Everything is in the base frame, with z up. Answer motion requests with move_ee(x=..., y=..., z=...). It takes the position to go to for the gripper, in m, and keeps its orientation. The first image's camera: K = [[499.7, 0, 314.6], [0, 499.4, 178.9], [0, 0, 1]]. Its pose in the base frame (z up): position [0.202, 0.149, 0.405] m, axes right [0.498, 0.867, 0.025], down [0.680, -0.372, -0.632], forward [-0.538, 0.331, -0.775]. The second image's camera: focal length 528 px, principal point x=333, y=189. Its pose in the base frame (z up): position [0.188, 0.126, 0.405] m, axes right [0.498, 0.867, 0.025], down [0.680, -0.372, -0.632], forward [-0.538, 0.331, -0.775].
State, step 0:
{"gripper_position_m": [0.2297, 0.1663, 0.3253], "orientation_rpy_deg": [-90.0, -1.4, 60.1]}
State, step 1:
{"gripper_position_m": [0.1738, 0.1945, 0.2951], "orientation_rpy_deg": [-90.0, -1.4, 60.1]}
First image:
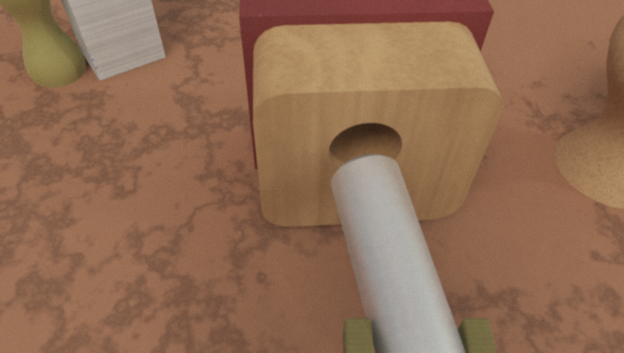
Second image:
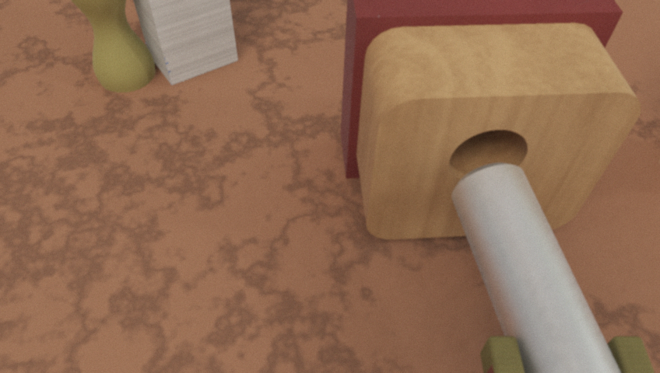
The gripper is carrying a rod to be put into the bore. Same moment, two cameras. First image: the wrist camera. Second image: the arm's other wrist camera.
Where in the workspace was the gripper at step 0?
[0.2297, 0.1663, 0.3253]
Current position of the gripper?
[0.1738, 0.1945, 0.2951]
